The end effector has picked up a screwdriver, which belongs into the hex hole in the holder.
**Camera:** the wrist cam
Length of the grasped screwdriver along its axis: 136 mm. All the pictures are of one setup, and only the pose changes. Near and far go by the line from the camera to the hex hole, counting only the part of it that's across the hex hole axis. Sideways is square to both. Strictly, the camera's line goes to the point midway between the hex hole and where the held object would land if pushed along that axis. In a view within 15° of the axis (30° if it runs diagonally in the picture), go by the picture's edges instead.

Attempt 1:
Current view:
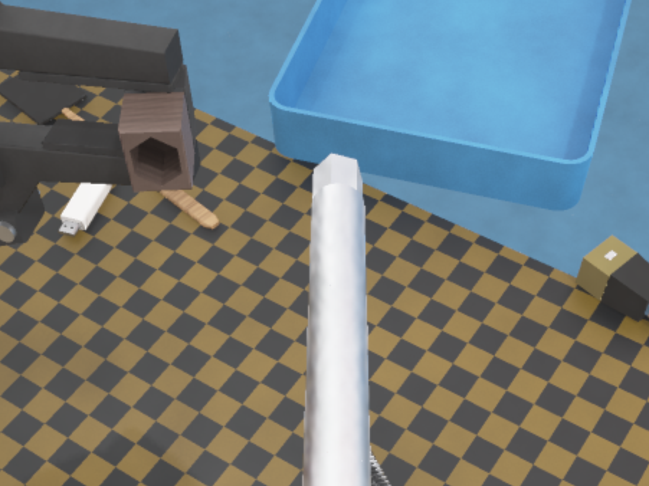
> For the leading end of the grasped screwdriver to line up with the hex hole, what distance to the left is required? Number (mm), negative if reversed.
34

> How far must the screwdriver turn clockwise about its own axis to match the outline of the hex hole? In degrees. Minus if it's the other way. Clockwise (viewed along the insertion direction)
14

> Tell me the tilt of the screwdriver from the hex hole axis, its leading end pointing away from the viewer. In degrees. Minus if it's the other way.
-1
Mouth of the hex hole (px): (156, 162)
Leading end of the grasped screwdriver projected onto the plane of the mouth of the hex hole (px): (337, 170)

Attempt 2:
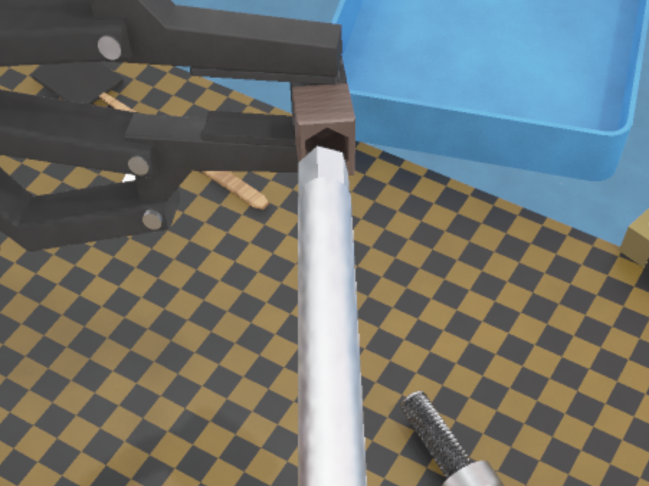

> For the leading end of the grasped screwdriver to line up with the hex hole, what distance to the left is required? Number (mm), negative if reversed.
-1

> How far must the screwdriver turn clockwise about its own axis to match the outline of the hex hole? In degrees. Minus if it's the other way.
13
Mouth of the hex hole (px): (327, 150)
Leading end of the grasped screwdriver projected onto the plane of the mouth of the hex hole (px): (318, 133)

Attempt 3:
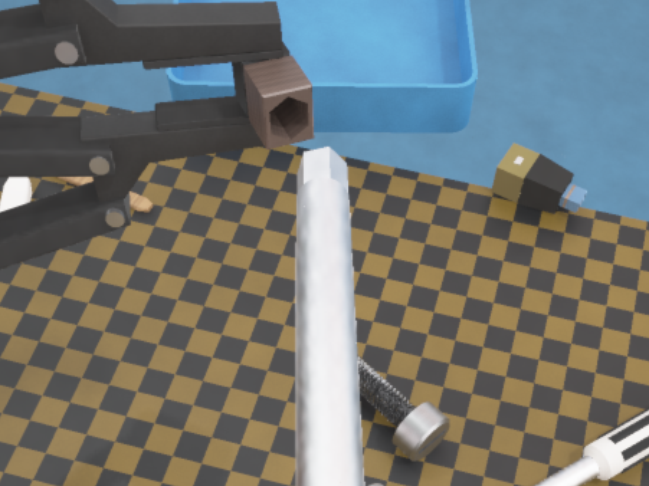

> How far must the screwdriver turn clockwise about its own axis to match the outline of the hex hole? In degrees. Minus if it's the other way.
-18

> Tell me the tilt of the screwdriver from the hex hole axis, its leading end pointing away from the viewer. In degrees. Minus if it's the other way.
9
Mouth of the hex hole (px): (289, 118)
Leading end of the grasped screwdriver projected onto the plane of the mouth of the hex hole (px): (270, 85)

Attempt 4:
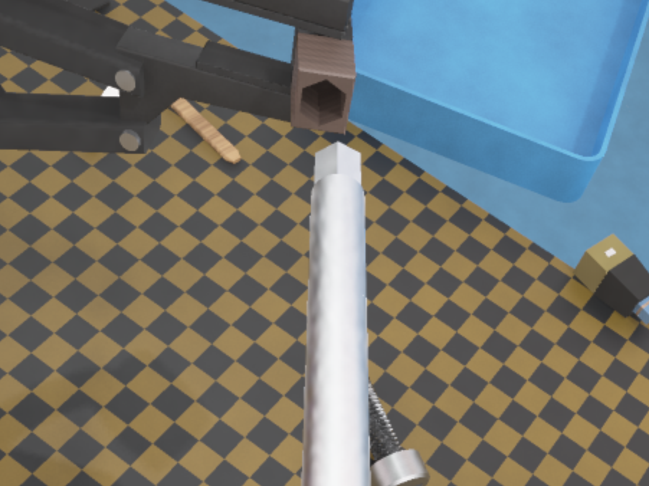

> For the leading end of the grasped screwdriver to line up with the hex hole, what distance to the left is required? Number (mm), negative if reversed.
2

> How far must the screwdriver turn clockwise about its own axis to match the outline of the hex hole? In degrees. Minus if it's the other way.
10

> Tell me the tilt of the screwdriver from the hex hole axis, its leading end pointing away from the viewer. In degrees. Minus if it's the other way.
1
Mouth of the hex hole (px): (322, 103)
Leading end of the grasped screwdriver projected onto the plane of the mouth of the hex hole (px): (334, 105)
